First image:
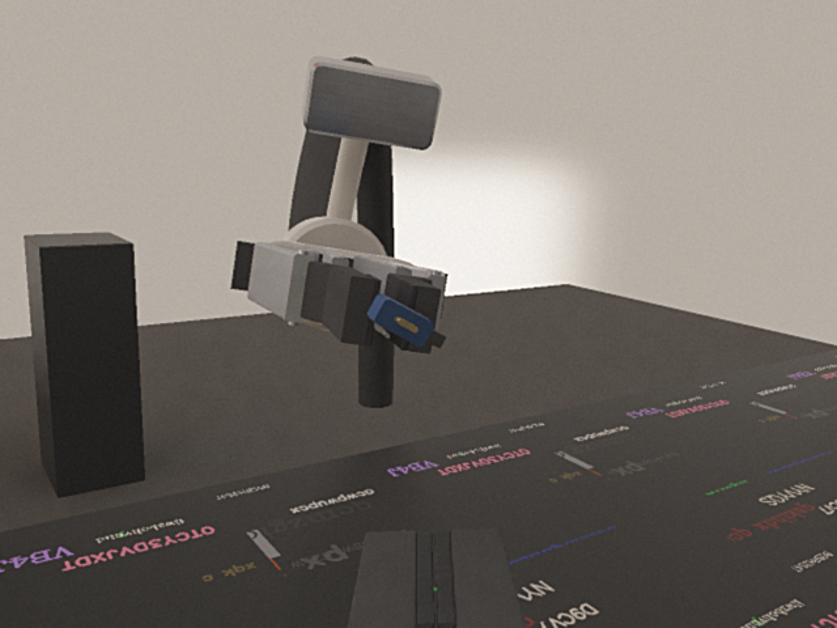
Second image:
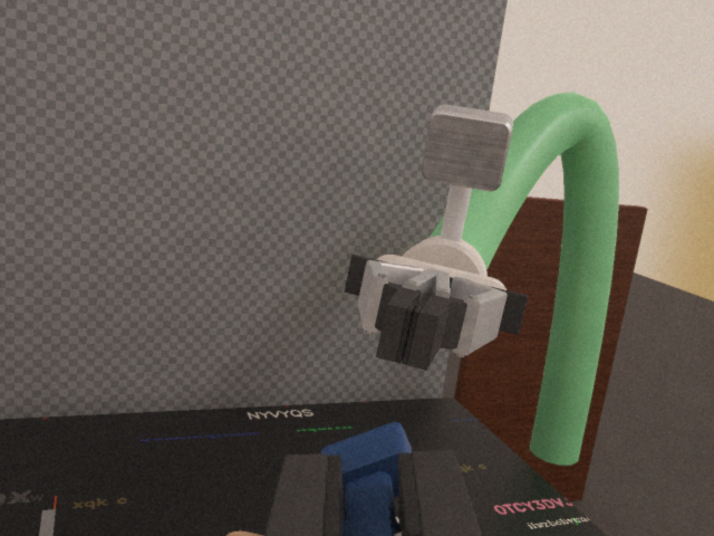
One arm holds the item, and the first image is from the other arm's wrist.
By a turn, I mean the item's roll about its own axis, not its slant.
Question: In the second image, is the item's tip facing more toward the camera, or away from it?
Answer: Away
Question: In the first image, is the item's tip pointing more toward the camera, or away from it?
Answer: Toward
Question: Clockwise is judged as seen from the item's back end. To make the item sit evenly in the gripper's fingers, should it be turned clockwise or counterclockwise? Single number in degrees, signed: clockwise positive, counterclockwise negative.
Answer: 19.8
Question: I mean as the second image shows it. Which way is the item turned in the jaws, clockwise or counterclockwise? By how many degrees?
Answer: Counterclockwise, 19.8°
